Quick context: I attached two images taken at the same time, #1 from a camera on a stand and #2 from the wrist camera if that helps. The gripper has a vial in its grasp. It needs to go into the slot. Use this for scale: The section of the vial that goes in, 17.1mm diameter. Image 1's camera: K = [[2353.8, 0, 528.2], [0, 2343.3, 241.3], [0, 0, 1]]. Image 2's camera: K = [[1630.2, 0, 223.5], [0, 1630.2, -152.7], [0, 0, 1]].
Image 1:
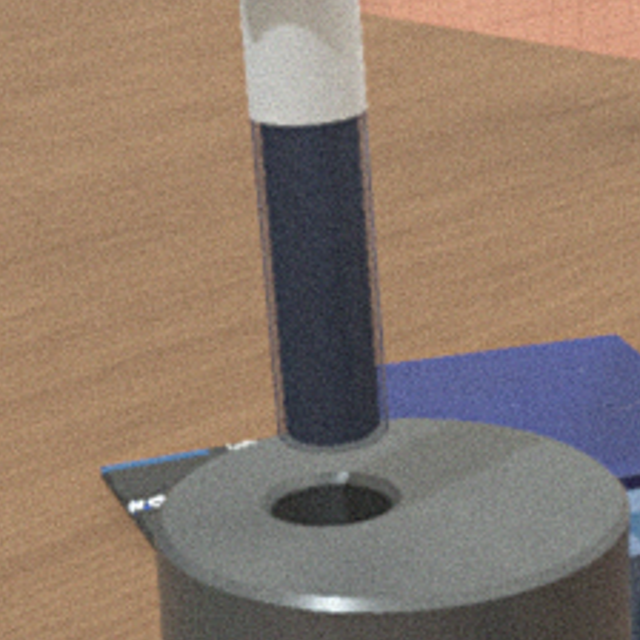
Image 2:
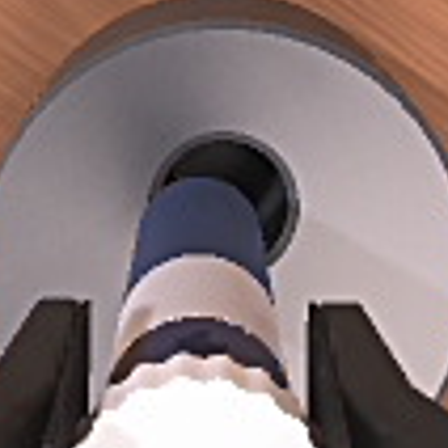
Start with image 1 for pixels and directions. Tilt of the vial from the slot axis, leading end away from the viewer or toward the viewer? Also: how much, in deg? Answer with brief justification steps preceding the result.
If it were straight, the vial would be seen about 69° from end-on
It's seen about 69° from end-on
Its rear end leans 69 - 69 = 0°
Answer: 0°
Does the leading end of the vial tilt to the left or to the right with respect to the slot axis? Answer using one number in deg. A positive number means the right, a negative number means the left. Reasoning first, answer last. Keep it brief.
Leading end at [333, 435]
50 mm back along its center line: [308, 118]
If it were straight, that would be at [320, 118]
The difference has a component of 11.3 px to the left
At about 6.83 px/mm, that's 11.3 / 6.83 = 1.7 mm
Its rear end leans asin(1.7 / 50) = 2° that way, so its leading end points to the right
Answer: 2
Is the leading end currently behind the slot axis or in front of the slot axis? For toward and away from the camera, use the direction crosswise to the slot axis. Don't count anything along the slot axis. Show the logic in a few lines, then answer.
Image 1: leading end at [333, 435], slot at [331, 498]
Image 2: leading end at [199, 237], slot at [223, 206]
Let g be the gap along the axis, d the offset away from image 1's camera, and s the offset to the right in image 1
s ≈ 0.8 mm
In image 1 it looks 9.6 mm out along the axis: 0.92 g + 0.39 d = 9.6
In image 2 it looks -3.6 mm across the axis (right is positive): 0.99 d + 0.16 s = -3.6
Solving: g = 12.0 mm, d = -3.8 mm
Answer: in front
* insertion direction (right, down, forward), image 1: [0.02, 0.96, 0.29]
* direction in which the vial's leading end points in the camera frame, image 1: [0.05, 0.96, 0.28]
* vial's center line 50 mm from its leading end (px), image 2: [198, 333]
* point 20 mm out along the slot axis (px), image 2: [225, 240]
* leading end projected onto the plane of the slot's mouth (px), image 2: [199, 217]
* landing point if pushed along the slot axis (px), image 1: [337, 507]
